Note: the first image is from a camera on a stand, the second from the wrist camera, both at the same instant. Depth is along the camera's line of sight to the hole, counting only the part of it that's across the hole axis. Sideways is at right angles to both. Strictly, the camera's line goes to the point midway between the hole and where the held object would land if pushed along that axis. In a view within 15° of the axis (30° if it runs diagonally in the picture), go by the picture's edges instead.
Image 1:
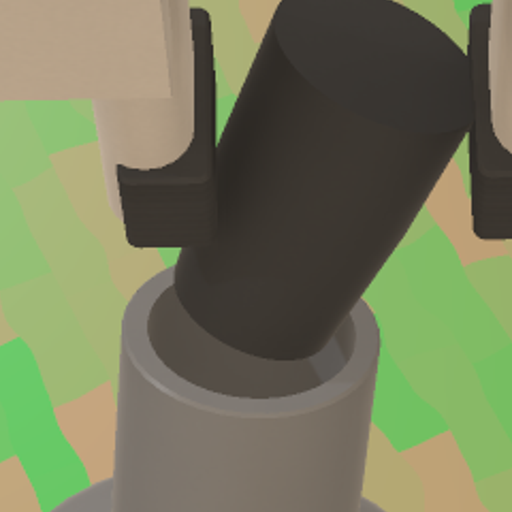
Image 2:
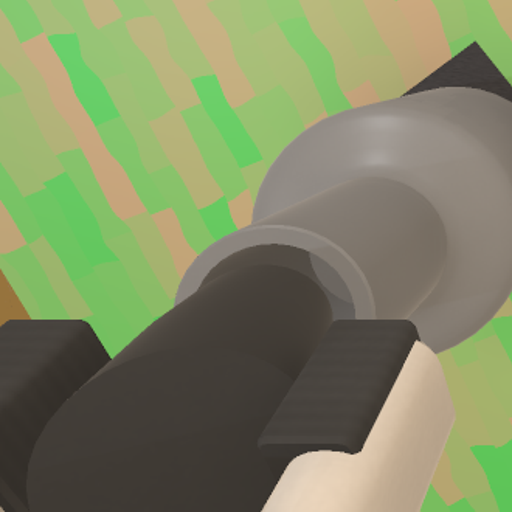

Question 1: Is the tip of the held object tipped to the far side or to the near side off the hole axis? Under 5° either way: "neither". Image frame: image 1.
neither

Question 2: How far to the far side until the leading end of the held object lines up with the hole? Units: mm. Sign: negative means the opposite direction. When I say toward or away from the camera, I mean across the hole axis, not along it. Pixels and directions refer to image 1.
0

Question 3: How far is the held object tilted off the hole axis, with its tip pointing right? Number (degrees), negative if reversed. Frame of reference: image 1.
-17
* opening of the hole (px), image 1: (252, 329)
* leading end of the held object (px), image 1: (254, 300)
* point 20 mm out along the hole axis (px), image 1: (265, 189)
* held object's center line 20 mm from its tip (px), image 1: (322, 168)
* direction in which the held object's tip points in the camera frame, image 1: [-0.46, 0.72, 0.53]
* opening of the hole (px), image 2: (274, 319)
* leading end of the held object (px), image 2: (258, 329)
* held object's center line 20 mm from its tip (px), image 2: (223, 391)
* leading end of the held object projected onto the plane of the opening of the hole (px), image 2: (273, 318)
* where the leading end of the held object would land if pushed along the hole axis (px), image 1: (251, 328)

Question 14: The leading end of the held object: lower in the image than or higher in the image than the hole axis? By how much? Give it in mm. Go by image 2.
0 mm

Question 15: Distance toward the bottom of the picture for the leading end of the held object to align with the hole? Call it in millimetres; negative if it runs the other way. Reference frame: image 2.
0

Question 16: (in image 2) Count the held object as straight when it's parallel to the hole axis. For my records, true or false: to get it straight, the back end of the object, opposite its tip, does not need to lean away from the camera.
False

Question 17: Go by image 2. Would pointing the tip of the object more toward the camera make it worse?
No
